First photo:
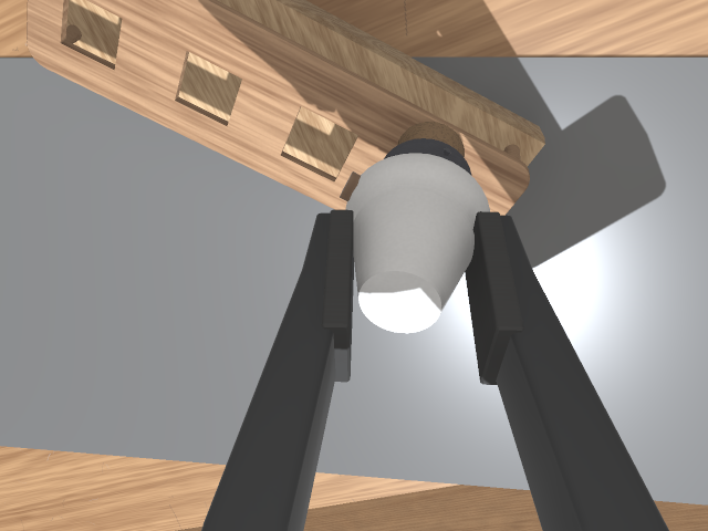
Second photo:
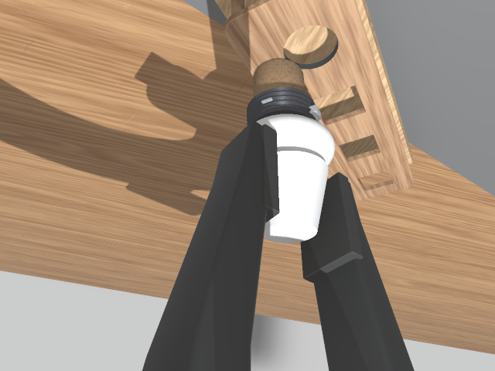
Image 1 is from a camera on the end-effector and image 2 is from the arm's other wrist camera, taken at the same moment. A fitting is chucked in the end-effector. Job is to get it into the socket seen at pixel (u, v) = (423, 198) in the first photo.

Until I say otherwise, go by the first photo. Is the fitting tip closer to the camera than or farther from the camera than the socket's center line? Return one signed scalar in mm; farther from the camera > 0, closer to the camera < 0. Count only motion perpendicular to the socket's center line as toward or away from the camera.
-17
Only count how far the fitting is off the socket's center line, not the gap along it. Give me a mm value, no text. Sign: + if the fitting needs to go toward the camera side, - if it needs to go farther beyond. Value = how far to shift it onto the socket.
-17
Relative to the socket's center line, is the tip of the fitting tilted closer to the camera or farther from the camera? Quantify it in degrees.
Farther, 2°
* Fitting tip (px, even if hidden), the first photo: (430, 151)
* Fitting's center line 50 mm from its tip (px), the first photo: (409, 253)
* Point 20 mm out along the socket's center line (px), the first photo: (415, 236)
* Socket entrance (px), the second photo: (310, 48)
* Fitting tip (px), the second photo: (278, 77)
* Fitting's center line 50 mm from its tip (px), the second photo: (286, 186)
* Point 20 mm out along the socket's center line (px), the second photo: (317, 87)
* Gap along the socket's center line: 1 mm
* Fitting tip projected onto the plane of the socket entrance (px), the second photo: (277, 75)
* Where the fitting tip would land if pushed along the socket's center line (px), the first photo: (430, 150)
